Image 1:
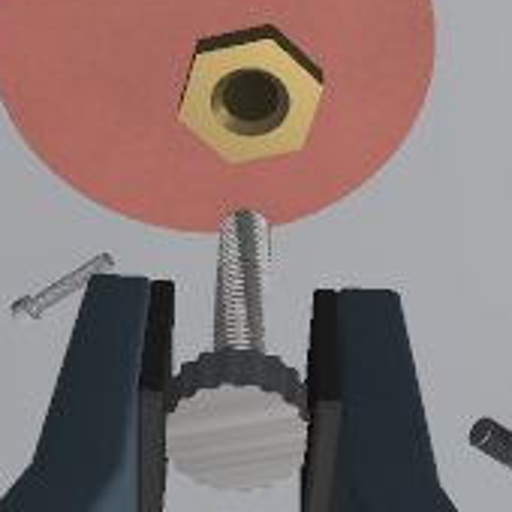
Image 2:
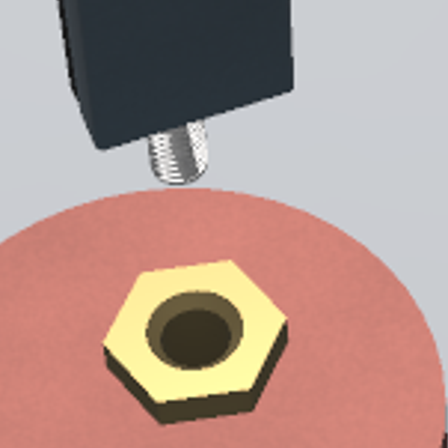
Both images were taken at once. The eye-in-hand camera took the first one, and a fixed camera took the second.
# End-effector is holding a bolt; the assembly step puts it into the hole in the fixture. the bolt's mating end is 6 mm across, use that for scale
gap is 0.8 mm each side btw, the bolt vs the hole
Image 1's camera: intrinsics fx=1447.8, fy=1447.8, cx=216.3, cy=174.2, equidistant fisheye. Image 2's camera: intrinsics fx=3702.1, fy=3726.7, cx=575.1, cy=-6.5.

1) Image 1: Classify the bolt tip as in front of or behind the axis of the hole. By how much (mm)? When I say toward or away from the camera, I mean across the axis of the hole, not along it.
Behind, 0.6 mm
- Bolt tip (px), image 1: (245, 229)
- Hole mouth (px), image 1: (250, 102)
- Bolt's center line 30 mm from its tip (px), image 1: (237, 405)
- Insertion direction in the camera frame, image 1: [0.04, -0.54, 0.84]
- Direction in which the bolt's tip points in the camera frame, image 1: [0.04, -0.54, 0.84]
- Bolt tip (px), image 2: (179, 163)
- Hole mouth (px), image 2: (194, 330)
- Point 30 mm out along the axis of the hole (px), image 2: (173, 153)
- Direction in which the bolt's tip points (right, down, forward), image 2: [-0.01, 0.65, 0.76]
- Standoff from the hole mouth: 28.0 mm
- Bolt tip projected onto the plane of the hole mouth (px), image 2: (199, 327)
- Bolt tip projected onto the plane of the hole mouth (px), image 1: (250, 106)
